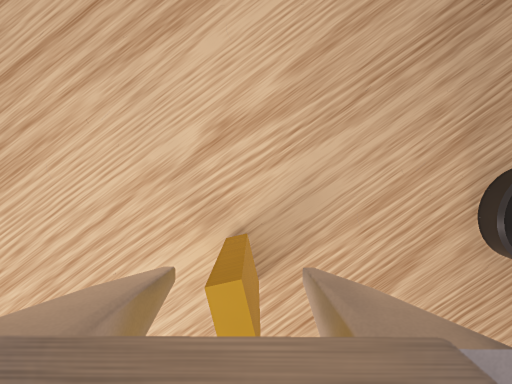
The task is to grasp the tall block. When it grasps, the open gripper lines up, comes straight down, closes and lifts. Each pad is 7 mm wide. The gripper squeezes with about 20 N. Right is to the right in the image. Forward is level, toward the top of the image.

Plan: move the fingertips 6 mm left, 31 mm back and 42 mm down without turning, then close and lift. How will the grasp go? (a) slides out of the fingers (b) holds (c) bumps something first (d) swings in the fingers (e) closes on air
b
